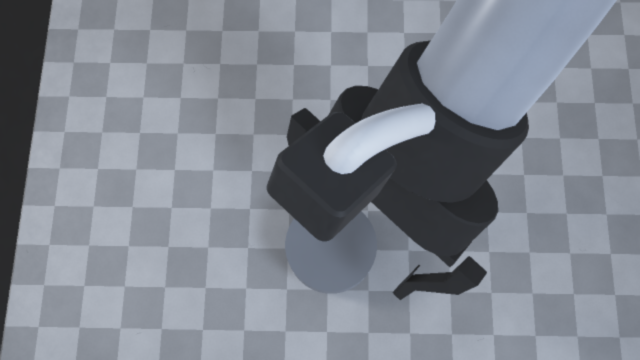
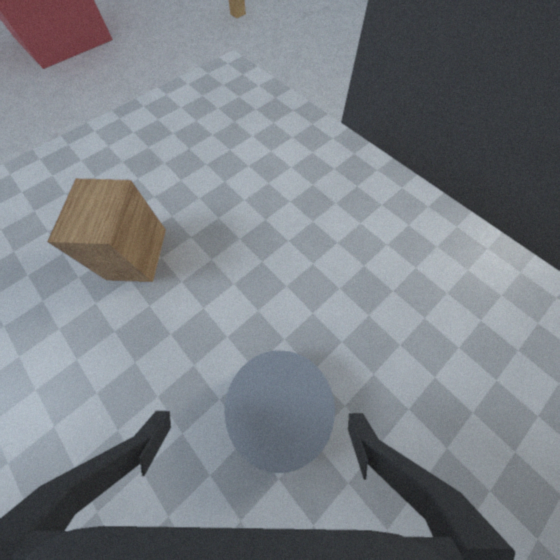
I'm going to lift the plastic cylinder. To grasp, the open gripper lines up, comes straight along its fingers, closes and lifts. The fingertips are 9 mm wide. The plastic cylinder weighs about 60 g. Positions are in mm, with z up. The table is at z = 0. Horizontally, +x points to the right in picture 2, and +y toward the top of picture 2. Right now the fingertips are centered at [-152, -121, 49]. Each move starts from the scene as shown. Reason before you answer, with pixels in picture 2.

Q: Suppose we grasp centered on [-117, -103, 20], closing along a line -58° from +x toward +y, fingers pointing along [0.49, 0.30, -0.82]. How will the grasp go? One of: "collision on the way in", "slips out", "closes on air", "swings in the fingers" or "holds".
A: Open fingertips: [285, 323] and [366, 451]
Their height above the table: 20 mm
Way in: clear.
The fingers overlap it by 5 mm from their tips.
They meet a corner or a slope.
That's too steep for friction to hold.
Answer: slips out

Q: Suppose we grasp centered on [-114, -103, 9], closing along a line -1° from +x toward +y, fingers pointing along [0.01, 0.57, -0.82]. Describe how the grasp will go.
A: Open fingertips: [259, 380] and [389, 382]
Their height above the table: 9 mm
Way in: a finger hits the plastic cylinder at [253, 405].
Answer: A finger hits the plastic cylinder on the way in.
